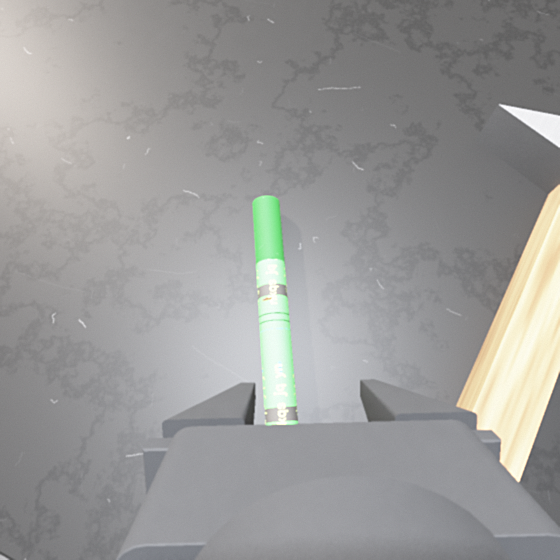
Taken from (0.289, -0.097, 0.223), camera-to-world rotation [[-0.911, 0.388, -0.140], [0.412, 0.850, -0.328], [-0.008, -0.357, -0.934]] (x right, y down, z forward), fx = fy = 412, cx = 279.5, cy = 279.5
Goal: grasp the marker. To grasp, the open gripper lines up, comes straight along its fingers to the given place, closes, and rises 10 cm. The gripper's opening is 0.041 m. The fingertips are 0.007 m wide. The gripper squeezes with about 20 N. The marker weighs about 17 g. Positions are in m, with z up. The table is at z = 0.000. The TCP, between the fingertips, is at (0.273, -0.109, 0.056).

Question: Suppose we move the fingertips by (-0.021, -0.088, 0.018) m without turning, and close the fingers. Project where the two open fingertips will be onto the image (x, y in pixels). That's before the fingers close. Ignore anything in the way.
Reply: (216, 173) and (311, 171)

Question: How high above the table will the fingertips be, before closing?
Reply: 0.074 m

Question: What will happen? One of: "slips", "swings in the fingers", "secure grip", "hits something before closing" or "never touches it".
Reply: never touches it
